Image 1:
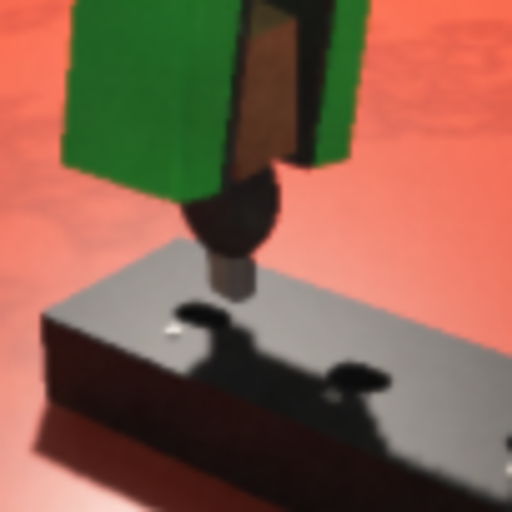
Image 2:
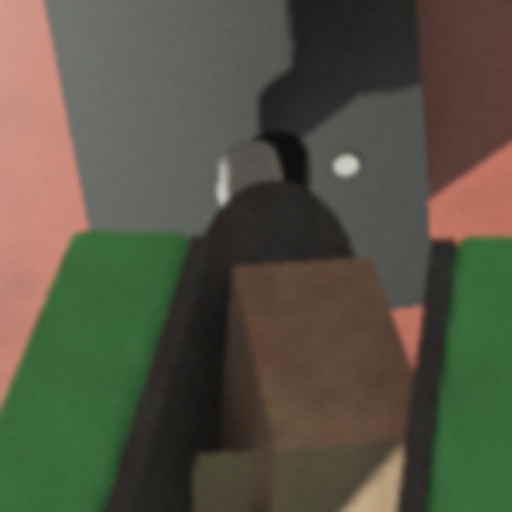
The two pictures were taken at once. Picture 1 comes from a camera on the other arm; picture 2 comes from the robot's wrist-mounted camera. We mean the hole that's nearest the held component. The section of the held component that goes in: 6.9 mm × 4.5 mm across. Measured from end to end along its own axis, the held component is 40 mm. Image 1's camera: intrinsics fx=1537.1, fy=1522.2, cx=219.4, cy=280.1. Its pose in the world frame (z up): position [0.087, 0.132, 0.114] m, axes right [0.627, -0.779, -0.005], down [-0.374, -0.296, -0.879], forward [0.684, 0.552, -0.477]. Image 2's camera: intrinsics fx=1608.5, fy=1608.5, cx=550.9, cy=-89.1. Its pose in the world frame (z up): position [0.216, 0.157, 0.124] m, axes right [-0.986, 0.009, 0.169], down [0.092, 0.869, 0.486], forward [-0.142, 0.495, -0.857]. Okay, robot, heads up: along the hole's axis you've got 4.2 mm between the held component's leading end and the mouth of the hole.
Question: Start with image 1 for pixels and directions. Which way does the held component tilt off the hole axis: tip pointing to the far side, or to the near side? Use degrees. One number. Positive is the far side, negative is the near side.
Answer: 9
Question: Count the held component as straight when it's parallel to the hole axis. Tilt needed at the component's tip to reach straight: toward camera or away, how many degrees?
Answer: Toward, 9°
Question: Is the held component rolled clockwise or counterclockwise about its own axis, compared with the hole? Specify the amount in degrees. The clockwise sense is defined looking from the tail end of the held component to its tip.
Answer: 10 degrees clockwise
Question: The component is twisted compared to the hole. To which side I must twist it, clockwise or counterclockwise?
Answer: Counterclockwise
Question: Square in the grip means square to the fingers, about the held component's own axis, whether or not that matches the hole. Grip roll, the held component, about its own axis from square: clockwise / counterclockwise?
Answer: Clockwise
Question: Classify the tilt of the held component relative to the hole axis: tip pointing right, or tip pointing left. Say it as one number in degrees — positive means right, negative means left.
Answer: 2
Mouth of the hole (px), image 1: [202, 315]
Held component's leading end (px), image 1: [231, 288]
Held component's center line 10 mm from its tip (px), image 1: [229, 226]
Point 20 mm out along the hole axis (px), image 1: [200, 177]
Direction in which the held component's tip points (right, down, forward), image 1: [0.03, 0.79, 0.61]
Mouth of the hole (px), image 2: [276, 170]
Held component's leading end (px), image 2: [247, 174]
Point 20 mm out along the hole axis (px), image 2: [282, 339]
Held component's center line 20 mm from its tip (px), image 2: [288, 327]
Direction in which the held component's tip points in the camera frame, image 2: [-0.31, -0.40, 0.86]
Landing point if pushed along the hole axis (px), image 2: [246, 143]
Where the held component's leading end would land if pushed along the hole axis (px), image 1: [231, 316]
